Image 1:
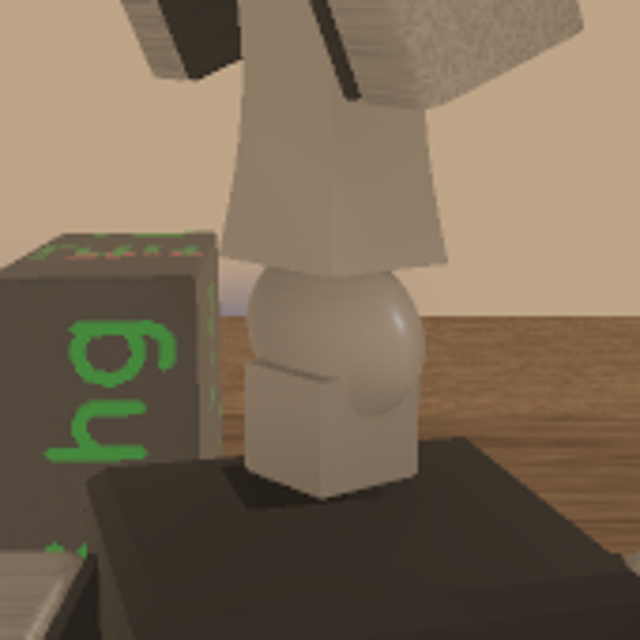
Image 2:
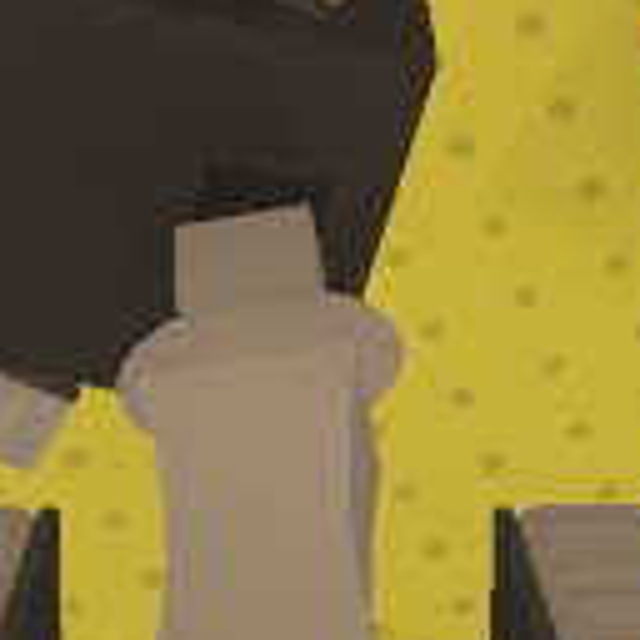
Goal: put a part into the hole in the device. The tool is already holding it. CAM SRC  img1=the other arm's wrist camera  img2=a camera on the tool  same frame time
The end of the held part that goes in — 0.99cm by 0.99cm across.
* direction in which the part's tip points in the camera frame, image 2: [-0.05, -0.56, 0.83]
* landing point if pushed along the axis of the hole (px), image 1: (330, 478)
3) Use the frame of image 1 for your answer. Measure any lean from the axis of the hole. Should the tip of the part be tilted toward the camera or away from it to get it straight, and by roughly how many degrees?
Away from the camera, 2°
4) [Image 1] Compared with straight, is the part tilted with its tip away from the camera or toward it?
It's tilted with its tip toward the camera.
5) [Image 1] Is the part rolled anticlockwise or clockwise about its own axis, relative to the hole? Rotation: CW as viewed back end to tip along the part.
anticlockwise
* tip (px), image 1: (330, 473)
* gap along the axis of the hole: 0.4 mm
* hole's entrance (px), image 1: (299, 481)
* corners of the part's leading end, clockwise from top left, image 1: (248, 470), (339, 450), (413, 476), (321, 498)
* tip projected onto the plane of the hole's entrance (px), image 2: (254, 262)
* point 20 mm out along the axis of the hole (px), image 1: (298, 233)
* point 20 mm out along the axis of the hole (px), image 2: (262, 415)
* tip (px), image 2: (254, 265)
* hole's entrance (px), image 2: (261, 234)
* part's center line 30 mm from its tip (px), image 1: (332, 96)
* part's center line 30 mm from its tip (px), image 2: (270, 569)
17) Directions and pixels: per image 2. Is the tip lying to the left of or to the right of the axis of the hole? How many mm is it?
left, 0.5 mm
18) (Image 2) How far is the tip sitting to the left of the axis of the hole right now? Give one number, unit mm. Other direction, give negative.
0.5
